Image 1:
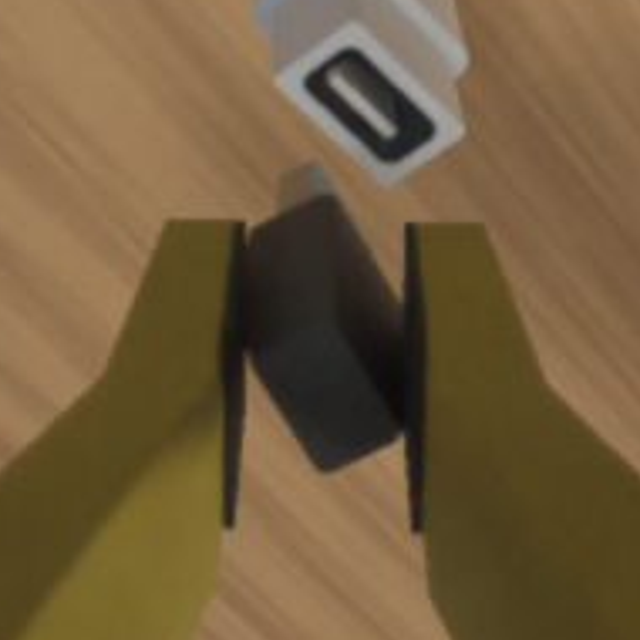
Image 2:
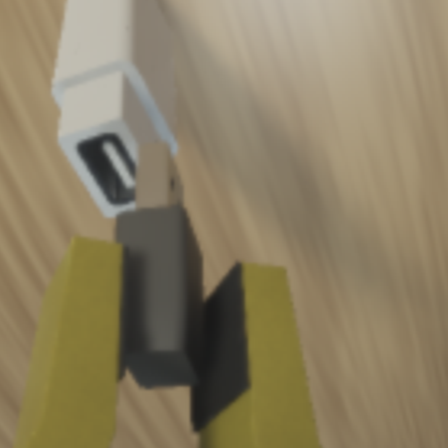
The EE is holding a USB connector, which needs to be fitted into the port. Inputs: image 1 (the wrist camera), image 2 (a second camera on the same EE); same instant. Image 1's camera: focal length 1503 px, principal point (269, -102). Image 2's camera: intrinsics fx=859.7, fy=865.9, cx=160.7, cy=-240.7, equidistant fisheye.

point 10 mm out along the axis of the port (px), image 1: (379, 167)
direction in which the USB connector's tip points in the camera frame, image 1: [0.04, -0.24, 0.97]

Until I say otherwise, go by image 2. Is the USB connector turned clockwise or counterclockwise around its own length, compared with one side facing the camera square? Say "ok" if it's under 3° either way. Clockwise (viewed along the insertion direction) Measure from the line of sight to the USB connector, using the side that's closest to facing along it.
counterclockwise
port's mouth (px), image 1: (370, 106)
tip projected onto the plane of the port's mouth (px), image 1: (323, 173)
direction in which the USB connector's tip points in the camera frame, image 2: [0.00, -0.45, 0.89]
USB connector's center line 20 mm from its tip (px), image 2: (160, 284)
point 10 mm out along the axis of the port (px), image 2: (111, 213)

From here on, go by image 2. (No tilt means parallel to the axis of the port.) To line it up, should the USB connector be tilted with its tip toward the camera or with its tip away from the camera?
Tilt it 13.7° with its tip away from the camera.

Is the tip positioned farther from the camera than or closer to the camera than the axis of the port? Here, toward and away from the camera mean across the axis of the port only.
closer

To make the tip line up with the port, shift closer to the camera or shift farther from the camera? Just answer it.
farther
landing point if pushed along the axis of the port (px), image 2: (159, 138)

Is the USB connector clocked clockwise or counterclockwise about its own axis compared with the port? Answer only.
clockwise

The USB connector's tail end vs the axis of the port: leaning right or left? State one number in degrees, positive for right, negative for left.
-0.6
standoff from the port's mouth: 6.6 mm
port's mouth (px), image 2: (113, 170)
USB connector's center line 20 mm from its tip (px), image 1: (325, 316)
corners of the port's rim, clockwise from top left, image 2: (82, 146), (111, 137), (144, 192), (116, 201)

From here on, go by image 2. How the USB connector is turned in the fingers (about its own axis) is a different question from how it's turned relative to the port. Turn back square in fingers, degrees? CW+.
+29.7°

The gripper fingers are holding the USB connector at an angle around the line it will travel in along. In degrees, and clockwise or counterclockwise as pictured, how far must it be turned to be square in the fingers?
29.7 degrees, clockwise
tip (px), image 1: (326, 214)
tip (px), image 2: (160, 165)
